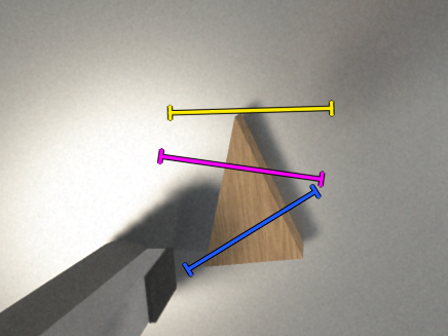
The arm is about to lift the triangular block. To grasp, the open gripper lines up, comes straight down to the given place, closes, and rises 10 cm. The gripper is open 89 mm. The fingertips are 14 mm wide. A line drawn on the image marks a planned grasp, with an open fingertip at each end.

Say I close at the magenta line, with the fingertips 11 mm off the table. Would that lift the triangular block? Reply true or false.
true
